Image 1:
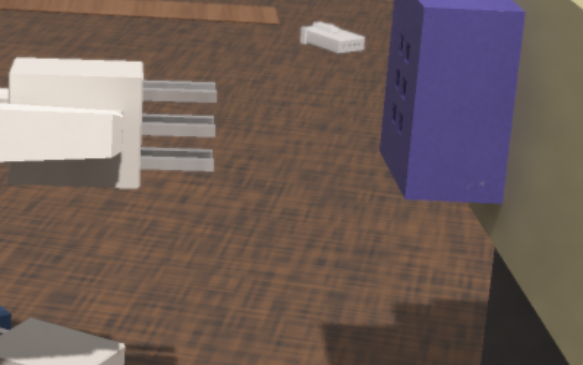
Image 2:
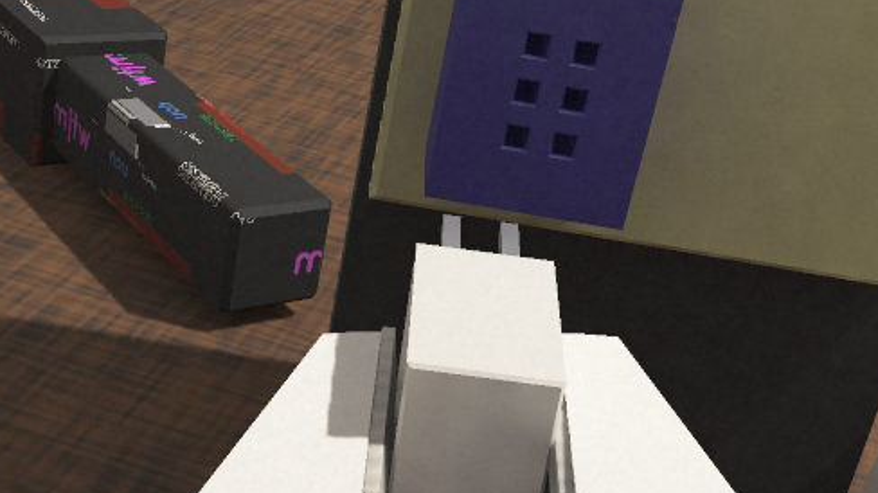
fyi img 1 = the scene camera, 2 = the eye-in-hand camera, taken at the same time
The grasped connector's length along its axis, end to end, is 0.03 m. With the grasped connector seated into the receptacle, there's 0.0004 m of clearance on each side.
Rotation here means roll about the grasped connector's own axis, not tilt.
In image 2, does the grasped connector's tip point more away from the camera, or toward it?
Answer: away
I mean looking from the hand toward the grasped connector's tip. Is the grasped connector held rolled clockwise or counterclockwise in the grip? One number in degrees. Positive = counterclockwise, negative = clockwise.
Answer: -8
